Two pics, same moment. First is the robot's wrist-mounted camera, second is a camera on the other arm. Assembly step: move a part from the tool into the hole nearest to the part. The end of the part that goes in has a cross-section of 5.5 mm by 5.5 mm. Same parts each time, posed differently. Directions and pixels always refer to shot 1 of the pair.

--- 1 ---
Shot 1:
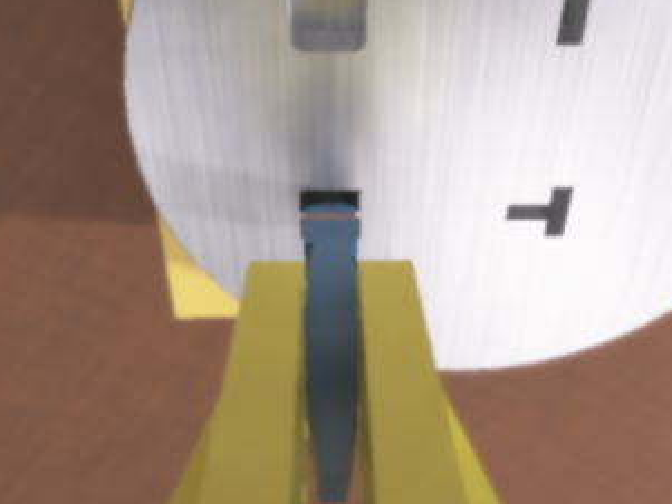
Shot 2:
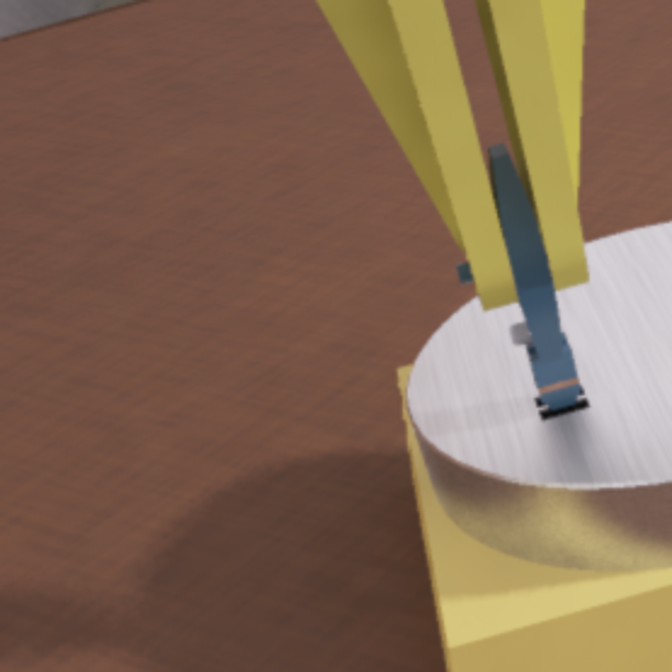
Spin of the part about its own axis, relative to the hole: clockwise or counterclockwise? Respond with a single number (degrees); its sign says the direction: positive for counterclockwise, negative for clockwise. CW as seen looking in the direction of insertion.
0
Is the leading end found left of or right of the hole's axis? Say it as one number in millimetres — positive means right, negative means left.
0.0
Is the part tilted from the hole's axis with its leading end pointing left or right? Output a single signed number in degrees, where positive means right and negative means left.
0
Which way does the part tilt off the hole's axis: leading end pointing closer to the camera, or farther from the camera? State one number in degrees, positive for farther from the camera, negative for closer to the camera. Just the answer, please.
0
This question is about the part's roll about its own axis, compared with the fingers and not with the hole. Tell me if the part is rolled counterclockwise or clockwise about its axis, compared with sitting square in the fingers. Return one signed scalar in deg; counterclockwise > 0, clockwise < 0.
0
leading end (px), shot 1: (330, 215)
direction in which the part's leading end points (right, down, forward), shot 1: [-0.04, -0.59, 0.81]

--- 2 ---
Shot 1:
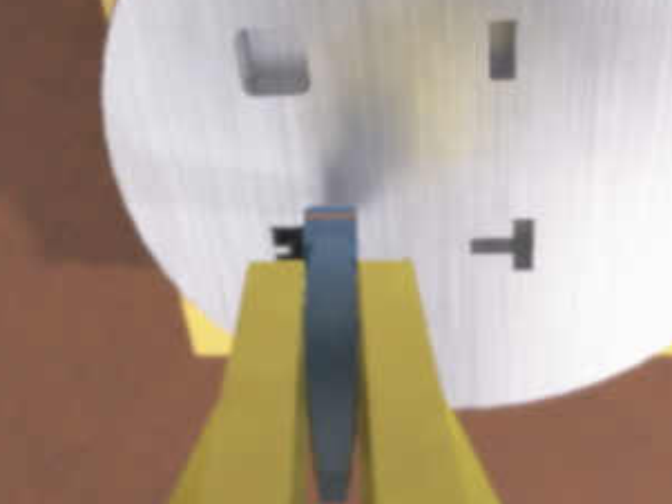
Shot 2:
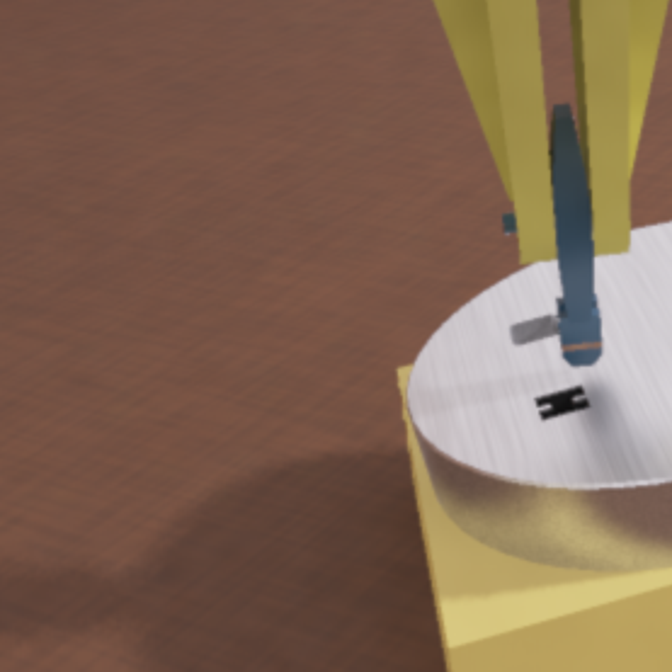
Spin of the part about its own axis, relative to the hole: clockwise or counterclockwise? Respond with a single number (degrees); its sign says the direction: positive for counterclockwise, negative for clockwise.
-6
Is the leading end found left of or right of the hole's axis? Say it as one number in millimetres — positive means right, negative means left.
2.1
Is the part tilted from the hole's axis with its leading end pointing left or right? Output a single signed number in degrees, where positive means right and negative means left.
-9
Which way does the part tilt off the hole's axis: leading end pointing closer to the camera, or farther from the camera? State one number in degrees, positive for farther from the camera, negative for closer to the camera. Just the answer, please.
-3
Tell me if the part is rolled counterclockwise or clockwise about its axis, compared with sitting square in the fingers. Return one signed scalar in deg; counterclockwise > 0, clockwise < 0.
0
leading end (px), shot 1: (330, 215)
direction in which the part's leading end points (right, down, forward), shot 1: [-0.04, -0.59, 0.81]

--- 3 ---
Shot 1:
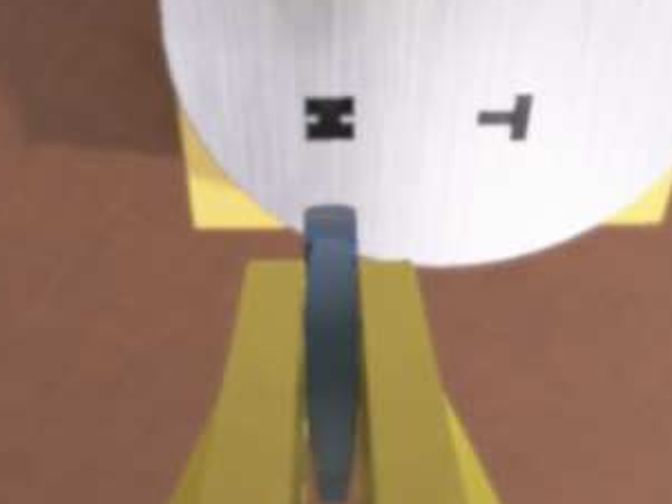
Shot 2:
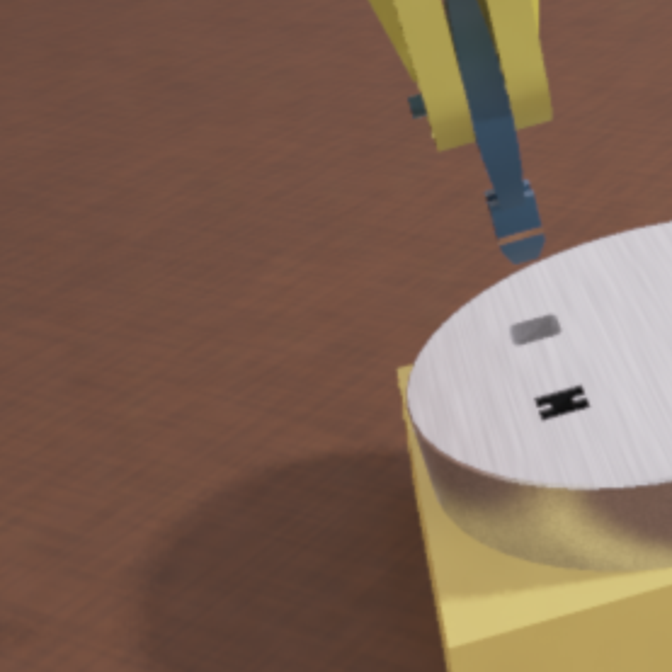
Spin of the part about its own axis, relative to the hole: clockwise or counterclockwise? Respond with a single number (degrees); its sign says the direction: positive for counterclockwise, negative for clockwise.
0
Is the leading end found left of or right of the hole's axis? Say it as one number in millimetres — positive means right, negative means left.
-0.1
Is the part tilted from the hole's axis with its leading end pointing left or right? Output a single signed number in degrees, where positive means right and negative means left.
0
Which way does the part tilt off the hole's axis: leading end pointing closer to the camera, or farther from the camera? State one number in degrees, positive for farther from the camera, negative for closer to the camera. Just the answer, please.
0
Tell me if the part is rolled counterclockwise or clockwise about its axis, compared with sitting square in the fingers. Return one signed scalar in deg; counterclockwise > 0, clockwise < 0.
0
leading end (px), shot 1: (330, 215)
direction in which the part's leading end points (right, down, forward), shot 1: [-0.04, -0.59, 0.81]
